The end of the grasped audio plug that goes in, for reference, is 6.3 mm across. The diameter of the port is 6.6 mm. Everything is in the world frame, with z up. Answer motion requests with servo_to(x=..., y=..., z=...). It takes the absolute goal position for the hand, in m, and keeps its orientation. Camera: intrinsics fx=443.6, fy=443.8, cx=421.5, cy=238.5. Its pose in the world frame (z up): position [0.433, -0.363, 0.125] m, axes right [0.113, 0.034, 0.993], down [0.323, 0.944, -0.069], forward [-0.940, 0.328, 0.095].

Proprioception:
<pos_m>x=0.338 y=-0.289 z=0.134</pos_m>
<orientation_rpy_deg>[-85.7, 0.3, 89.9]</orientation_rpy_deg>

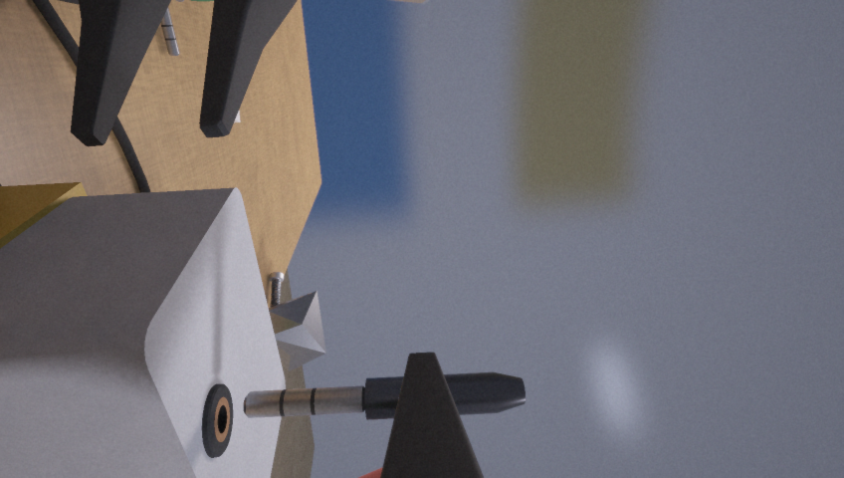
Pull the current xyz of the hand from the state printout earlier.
x=0.338 y=-0.289 z=0.134
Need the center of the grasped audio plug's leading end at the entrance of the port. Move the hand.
servo_to(x=0.339, y=-0.287, z=0.128)
